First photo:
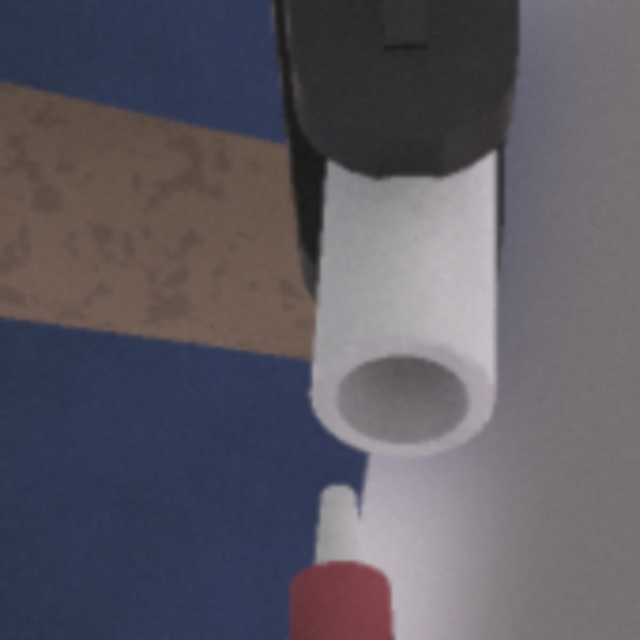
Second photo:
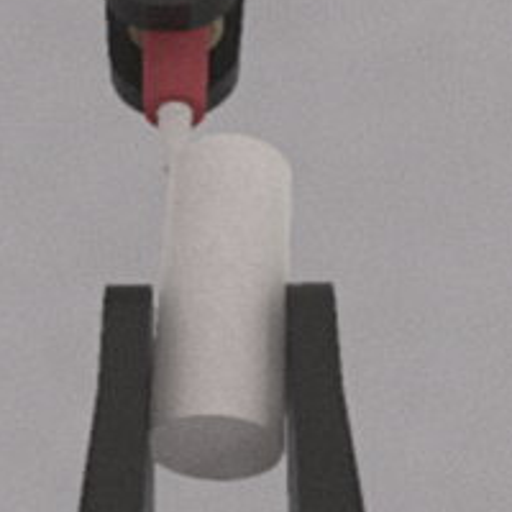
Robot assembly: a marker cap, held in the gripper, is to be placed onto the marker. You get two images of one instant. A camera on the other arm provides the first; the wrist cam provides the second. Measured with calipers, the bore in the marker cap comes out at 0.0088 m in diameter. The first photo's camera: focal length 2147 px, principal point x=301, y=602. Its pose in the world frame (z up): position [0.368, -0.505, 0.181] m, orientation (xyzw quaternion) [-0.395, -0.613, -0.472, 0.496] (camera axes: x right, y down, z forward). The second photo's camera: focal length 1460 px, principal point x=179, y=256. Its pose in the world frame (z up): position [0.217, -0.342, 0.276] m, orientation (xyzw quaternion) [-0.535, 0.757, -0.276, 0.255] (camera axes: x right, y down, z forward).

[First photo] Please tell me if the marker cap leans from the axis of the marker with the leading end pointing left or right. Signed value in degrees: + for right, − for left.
-4

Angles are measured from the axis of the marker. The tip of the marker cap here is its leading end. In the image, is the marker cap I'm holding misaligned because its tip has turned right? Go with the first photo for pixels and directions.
No

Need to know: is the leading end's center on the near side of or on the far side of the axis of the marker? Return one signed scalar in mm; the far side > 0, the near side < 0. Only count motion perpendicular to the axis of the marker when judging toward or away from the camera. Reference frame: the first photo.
-5.7

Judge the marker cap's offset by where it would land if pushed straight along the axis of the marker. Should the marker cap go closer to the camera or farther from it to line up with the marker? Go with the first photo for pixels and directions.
Farther

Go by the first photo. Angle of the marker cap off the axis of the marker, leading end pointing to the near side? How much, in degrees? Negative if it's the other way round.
3

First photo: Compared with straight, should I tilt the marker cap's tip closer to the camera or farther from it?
Farther from the camera.

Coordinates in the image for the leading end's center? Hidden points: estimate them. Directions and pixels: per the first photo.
x=402, y=401

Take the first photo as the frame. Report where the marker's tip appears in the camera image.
x=338, y=494

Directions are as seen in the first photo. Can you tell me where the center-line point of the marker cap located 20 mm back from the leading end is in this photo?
x=410, y=189

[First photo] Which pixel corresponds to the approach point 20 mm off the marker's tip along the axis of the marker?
x=333, y=269

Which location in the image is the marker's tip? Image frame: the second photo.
x=174, y=170

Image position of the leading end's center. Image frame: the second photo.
x=230, y=171

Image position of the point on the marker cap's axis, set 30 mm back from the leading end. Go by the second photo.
x=215, y=435

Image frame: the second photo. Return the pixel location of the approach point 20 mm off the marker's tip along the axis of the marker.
x=172, y=339

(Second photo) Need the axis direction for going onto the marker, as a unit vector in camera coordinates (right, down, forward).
[0.01, -0.85, 0.53]

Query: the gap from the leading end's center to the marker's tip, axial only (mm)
3.3 mm

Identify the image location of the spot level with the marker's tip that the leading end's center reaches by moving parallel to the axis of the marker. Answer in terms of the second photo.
x=230, y=144

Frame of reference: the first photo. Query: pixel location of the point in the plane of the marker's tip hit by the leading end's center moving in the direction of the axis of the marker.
x=404, y=441

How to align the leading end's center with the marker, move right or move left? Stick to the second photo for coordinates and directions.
left

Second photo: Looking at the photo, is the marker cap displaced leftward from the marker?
No
